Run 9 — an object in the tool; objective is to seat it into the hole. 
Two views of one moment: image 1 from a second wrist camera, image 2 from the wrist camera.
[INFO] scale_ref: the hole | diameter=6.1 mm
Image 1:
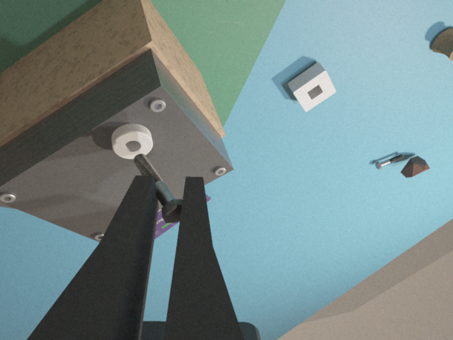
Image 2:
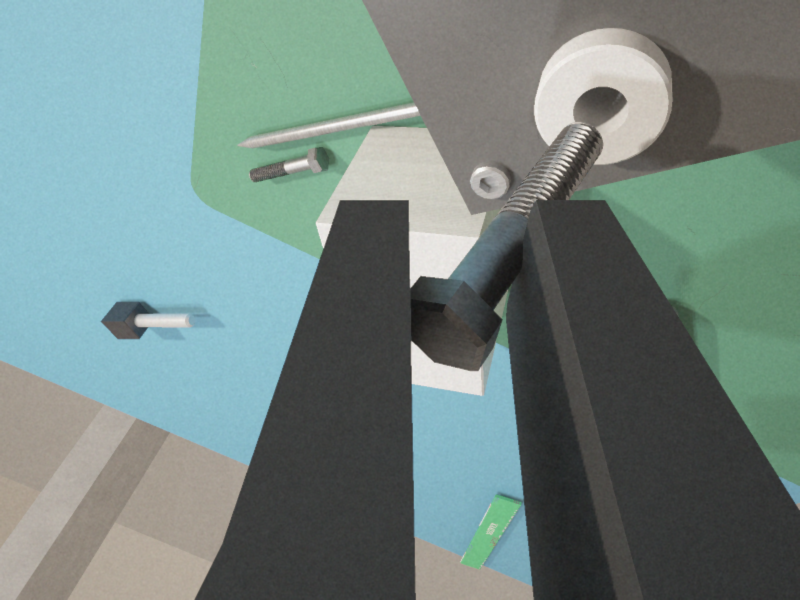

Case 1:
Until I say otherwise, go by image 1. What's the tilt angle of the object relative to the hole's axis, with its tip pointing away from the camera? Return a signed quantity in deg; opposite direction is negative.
5
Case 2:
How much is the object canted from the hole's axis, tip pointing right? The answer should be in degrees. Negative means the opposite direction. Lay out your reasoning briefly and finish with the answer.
Tip at [139, 158]
30 mm back along its center line: [176, 214]
If it were straight, that would be at [151, 227]
The difference has a component of 27.6 px right
At about 3.2 px/mm, that's 27.6 / 3.2 = 8.6 mm
Its back end leans asin(8.6 / 30) = 17° that way, so its tip points left
Answer: -17
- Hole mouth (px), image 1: [133, 146]
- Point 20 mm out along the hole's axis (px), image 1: [139, 187]
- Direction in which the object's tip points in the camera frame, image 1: [-0.55, -0.62, 0.56]
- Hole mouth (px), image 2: [600, 111]
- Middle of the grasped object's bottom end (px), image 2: [581, 141]
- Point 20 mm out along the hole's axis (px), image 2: [587, 221]
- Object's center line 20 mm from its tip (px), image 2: [495, 259]
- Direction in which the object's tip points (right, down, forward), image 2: [0.55, -0.67, 0.50]
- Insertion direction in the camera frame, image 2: [0.28, -0.72, 0.64]
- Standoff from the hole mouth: 6.7 mm
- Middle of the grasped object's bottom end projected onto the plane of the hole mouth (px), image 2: [586, 109]
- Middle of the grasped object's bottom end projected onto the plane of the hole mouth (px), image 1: [137, 145]
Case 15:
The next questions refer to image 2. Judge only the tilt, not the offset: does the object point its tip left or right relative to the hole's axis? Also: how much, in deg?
17° right
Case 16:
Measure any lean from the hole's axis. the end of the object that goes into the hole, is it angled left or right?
right
